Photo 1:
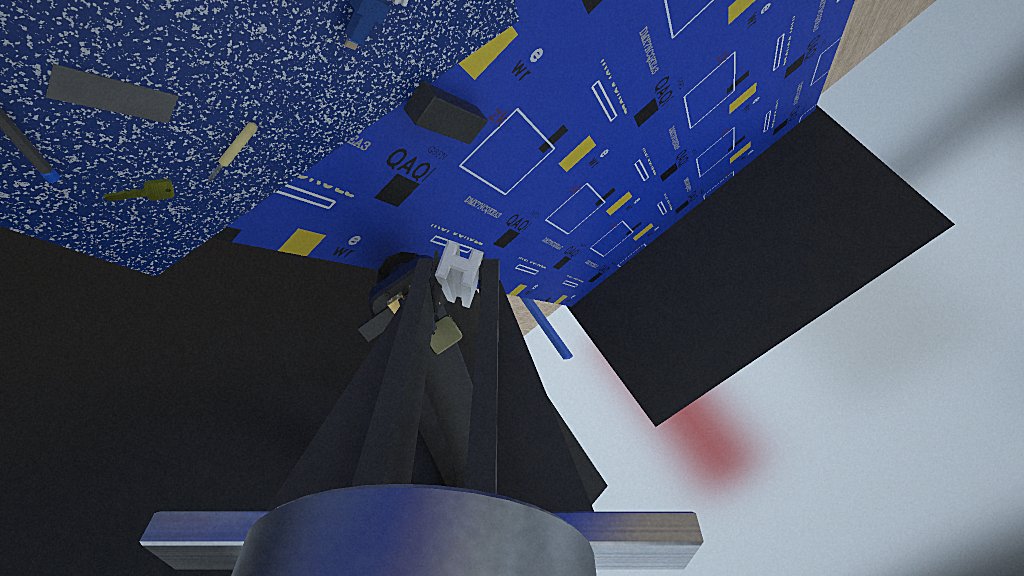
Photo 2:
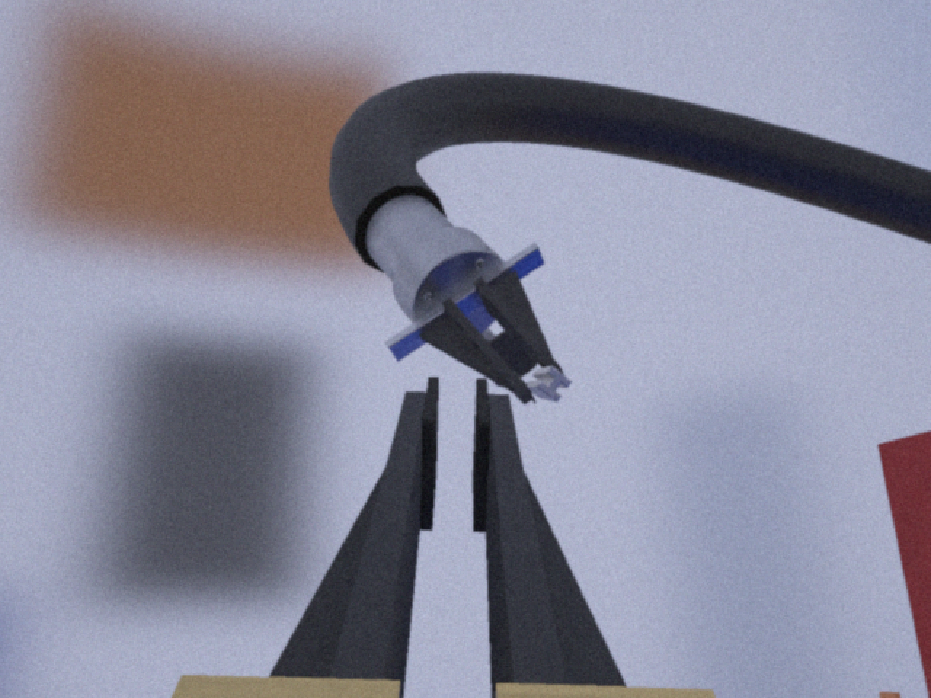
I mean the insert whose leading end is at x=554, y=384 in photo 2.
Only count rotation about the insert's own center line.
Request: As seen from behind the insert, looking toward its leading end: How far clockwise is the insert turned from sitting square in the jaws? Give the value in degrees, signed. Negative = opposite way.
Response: 19
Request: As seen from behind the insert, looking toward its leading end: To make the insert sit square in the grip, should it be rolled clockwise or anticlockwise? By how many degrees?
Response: 19° anticlockwise
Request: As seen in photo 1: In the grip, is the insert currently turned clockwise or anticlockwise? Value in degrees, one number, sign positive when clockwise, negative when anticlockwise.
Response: 19
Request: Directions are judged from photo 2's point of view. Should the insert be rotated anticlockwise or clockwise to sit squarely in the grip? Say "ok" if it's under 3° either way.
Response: Clockwise
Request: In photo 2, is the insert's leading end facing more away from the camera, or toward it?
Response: Toward
